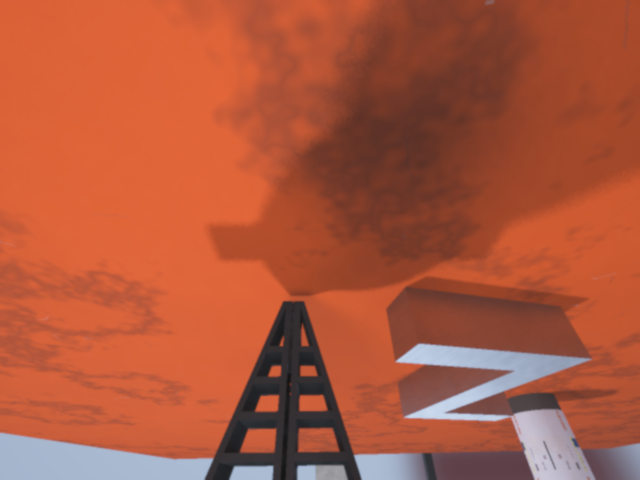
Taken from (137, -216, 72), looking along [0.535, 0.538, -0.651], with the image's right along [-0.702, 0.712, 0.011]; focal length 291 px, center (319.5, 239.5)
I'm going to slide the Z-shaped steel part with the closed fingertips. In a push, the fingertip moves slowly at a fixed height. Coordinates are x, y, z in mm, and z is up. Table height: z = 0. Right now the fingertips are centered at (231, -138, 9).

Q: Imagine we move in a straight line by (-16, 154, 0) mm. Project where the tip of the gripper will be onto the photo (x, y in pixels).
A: (473, 371)

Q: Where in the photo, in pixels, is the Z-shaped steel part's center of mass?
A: (464, 374)

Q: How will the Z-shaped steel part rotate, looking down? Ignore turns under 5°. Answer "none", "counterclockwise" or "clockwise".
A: none
